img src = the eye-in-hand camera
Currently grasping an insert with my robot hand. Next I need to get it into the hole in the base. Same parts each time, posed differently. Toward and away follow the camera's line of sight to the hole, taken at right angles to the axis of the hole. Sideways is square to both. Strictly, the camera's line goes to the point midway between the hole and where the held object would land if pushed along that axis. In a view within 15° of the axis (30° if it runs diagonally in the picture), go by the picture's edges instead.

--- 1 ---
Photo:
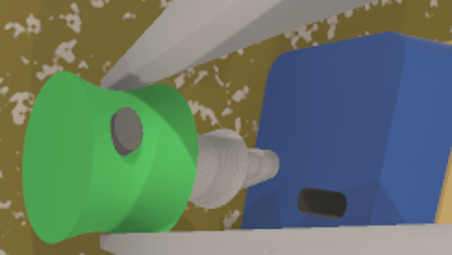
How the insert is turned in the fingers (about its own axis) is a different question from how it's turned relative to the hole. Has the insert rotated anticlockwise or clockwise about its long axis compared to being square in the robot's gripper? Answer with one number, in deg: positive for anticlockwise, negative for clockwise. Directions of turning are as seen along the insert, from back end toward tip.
+11
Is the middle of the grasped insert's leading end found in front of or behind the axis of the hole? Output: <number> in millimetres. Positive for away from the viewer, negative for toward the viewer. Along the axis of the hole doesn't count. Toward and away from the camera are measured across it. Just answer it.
-0.5
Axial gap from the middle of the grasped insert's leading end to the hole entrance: 22.2 mm

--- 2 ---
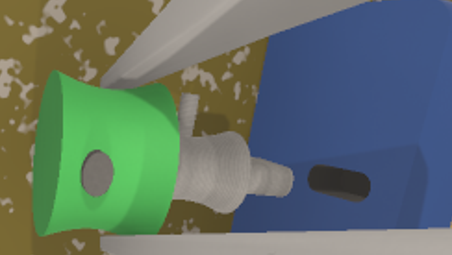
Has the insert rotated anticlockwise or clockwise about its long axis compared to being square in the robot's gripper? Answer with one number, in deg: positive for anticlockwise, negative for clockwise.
-17
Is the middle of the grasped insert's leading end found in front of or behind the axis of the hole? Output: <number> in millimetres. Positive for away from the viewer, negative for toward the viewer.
+2.3
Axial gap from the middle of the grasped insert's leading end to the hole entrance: 18.9 mm

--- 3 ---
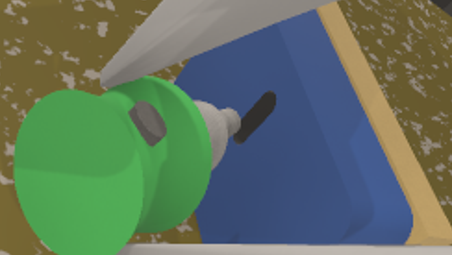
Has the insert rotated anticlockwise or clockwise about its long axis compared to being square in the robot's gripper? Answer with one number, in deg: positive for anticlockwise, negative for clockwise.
+27
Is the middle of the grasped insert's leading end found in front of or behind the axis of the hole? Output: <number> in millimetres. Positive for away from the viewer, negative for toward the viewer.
-3.2
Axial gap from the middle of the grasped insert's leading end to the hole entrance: 13.4 mm

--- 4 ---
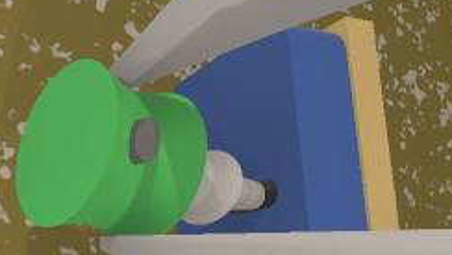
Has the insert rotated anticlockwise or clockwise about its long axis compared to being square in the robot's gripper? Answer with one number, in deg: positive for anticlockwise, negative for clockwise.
-1
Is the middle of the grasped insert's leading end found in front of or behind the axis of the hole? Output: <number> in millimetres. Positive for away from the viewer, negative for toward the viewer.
+1.9
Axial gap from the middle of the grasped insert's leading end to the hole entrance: 2.9 mm

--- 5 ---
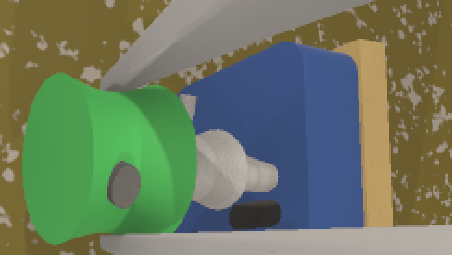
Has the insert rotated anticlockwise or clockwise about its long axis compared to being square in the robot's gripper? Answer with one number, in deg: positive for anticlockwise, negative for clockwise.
-21
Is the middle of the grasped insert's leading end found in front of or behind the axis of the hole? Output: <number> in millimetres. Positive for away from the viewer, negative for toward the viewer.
-3.5
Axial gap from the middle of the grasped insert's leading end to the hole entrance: 4.5 mm

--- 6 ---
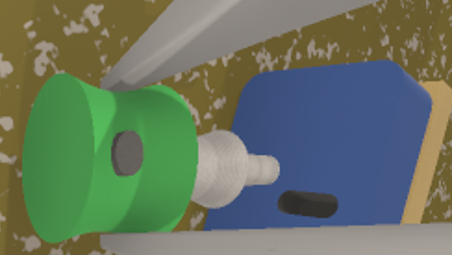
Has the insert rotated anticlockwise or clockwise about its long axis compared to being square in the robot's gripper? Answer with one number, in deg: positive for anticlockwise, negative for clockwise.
-3
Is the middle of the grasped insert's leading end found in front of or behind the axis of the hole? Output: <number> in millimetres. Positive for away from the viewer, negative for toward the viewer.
-2.9
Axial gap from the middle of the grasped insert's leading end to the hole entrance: 31.4 mm

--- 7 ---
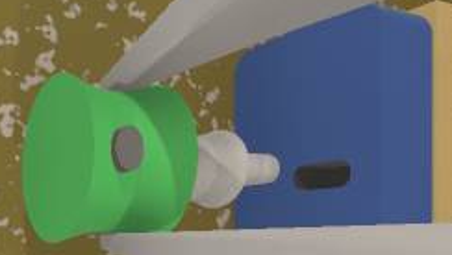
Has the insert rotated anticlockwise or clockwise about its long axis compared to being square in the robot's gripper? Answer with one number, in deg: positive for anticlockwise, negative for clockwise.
0
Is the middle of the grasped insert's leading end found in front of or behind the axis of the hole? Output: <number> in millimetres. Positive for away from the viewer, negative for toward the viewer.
0.0
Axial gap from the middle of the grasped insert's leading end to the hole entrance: 23.1 mm

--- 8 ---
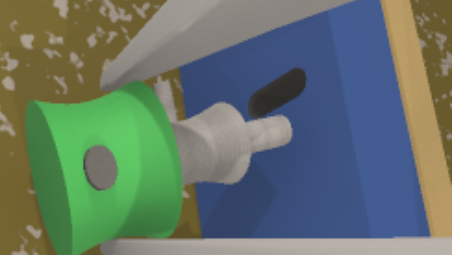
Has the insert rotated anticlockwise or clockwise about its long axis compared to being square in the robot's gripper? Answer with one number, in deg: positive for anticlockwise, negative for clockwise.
-2
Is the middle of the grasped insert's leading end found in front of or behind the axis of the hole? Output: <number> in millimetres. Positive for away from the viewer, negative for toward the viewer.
-5.1
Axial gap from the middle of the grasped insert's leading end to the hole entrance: 4.0 mm
